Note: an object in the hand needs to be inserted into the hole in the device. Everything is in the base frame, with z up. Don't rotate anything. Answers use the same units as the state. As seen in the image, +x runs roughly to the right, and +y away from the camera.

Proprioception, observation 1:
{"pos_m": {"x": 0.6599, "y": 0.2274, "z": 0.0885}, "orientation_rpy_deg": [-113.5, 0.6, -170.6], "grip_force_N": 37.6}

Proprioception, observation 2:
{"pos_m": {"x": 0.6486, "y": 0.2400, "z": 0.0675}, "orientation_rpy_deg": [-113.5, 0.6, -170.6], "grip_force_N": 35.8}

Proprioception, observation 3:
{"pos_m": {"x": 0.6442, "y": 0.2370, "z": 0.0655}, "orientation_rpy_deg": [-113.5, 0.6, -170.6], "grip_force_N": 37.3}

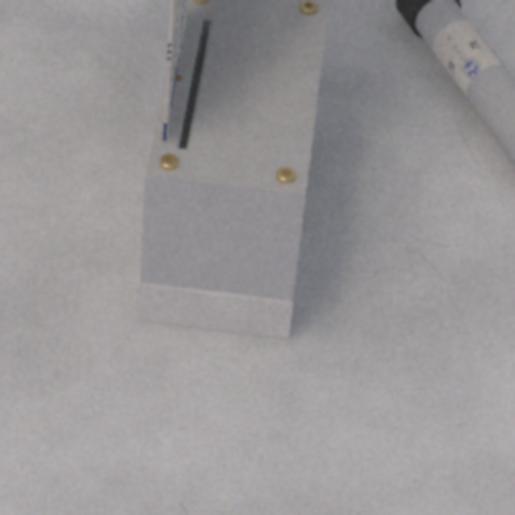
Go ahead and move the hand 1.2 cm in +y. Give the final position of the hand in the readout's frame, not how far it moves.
{"x": 0.6442, "y": 0.2490, "z": 0.0655}
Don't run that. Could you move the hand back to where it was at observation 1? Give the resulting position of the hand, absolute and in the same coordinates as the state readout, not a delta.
{"x": 0.6599, "y": 0.2274, "z": 0.0885}
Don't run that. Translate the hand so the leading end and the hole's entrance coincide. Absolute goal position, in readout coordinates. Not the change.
{"x": 0.6498, "y": 0.2369, "z": 0.0649}
